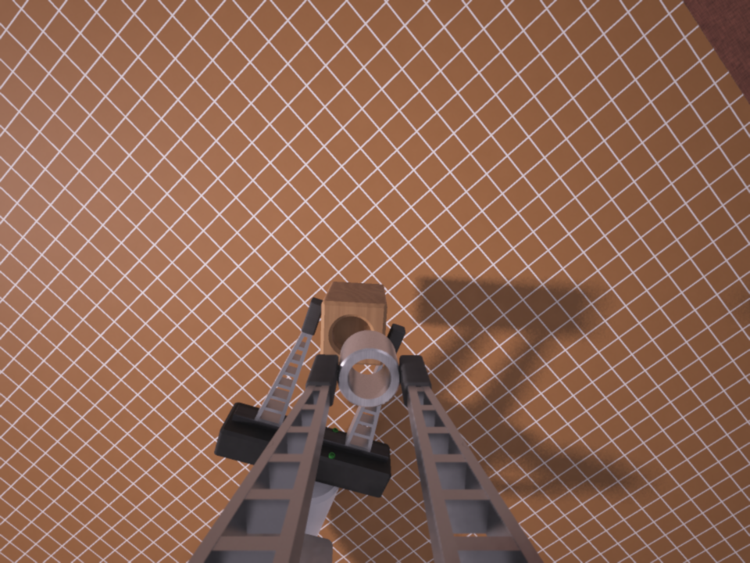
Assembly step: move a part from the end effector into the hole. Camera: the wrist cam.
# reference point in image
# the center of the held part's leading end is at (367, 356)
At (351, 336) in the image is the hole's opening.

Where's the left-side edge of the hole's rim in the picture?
(331, 334)
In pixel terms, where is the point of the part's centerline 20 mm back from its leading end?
(369, 378)
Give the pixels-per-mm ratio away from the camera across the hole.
1.5
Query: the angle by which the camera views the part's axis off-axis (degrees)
23°
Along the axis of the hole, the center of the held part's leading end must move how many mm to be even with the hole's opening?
64.6 mm
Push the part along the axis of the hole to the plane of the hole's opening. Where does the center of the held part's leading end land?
(368, 311)
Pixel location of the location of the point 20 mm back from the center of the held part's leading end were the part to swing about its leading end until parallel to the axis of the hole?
(367, 379)
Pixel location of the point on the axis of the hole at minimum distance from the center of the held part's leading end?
(344, 390)
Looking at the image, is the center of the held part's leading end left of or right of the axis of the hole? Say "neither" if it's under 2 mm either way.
right
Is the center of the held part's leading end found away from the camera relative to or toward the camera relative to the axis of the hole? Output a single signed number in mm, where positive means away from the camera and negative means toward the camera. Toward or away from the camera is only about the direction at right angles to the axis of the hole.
-17.0
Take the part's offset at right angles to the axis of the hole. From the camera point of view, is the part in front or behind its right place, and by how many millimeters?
In front, 17.0 mm
